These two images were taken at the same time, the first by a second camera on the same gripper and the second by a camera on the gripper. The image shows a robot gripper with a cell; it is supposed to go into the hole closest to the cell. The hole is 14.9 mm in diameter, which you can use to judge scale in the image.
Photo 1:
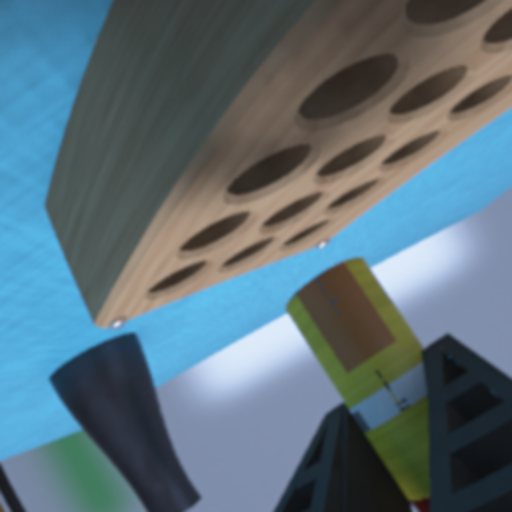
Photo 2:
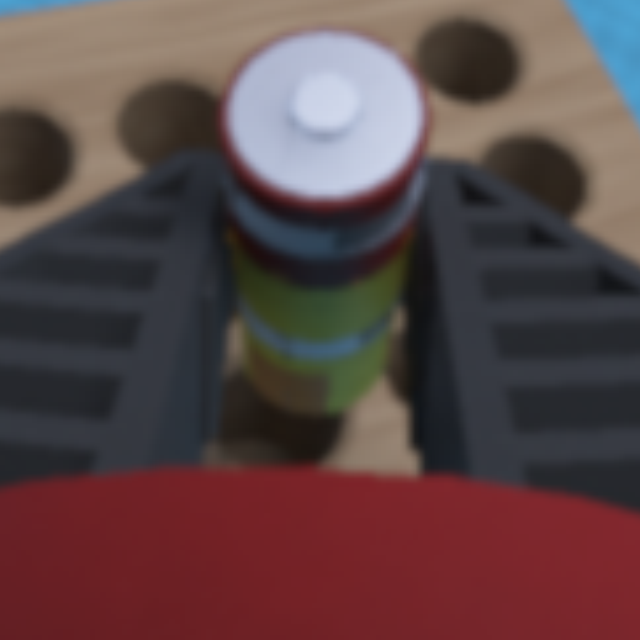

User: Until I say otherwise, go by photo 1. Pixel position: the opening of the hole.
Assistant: [272, 175]
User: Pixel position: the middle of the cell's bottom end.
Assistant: [323, 282]
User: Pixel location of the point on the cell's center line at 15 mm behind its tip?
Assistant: [378, 365]
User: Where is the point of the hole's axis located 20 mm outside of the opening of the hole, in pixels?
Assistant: [333, 286]
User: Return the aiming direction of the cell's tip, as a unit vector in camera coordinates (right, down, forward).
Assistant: [-0.55, -0.83, 0.10]
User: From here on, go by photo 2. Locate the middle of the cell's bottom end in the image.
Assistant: [315, 348]
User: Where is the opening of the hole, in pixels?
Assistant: [279, 412]
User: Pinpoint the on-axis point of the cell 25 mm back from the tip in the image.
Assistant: [320, 253]
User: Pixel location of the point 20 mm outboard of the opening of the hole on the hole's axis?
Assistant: [304, 343]
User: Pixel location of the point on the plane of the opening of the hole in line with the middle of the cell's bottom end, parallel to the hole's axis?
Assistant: [291, 412]
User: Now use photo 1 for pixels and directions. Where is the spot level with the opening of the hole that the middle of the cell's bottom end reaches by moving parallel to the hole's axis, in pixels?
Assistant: [267, 179]
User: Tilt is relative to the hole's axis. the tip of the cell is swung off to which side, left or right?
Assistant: left
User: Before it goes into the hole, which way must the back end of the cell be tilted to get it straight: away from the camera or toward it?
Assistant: The back end must be tilted 7° away from the camera.
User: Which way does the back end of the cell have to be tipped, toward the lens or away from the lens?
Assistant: Away from the lens
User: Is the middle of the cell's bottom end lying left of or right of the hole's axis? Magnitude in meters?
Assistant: 0.0011 m left
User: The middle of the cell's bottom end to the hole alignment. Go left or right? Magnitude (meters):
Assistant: 0.0011 m right
